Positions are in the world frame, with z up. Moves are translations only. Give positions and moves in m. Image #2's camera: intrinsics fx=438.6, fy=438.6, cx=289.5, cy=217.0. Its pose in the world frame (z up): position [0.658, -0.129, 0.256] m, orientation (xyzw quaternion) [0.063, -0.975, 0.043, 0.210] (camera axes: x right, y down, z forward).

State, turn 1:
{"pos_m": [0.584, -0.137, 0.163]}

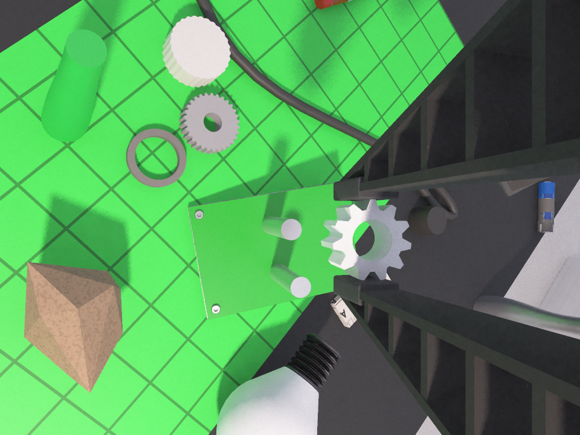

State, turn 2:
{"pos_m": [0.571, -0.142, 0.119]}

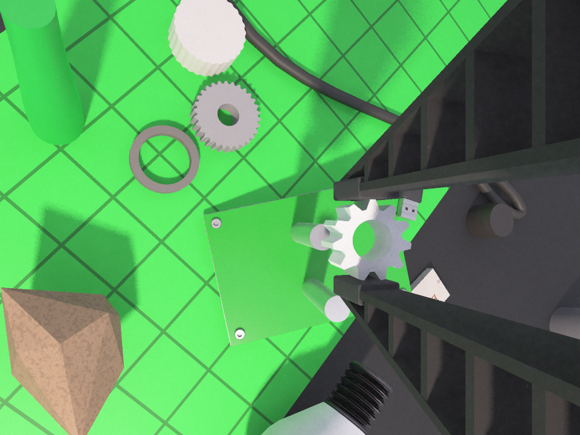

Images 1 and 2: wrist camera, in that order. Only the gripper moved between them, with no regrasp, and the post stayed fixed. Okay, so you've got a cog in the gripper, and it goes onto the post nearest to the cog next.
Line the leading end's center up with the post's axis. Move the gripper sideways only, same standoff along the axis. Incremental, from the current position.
[0.009, 0.001, -0.003]
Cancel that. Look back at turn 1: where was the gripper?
[0.584, -0.137, 0.163]
